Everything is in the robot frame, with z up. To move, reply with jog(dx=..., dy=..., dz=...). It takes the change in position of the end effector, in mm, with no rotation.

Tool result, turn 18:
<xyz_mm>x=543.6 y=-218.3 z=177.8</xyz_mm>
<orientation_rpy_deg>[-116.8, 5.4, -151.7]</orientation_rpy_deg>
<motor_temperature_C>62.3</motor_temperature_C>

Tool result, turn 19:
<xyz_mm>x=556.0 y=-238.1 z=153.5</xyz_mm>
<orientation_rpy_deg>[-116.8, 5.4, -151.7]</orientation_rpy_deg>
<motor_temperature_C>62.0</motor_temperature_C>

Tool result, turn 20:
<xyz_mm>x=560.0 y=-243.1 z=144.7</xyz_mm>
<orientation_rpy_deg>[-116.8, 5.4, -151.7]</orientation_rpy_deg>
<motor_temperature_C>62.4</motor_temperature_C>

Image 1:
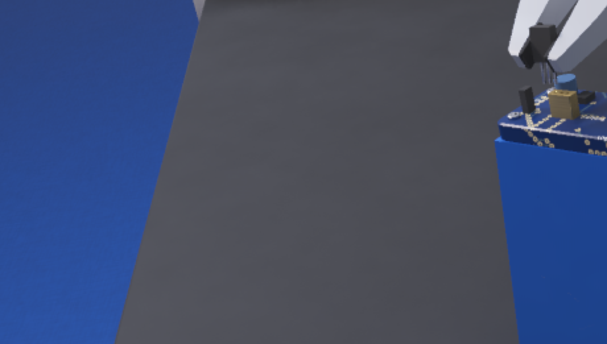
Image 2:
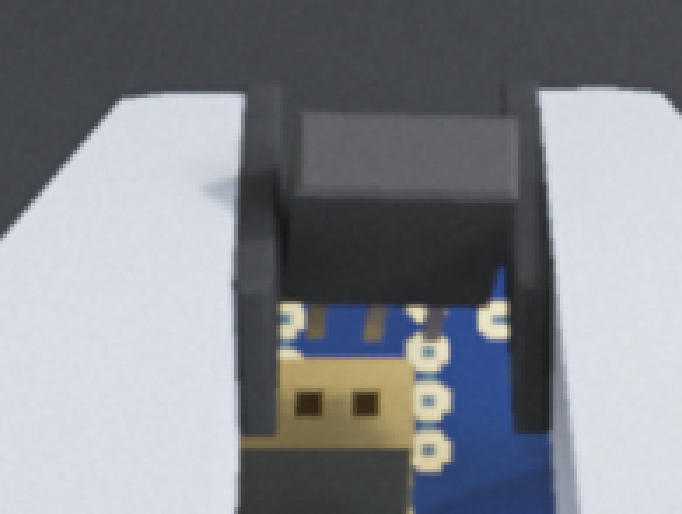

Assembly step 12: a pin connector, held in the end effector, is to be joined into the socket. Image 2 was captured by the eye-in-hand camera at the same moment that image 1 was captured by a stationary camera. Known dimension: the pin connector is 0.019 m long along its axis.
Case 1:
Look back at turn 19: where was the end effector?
x=556.0 y=-238.1 z=153.5

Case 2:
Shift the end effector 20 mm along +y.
jog(dx=0.0, dy=20.0, dz=0.0)
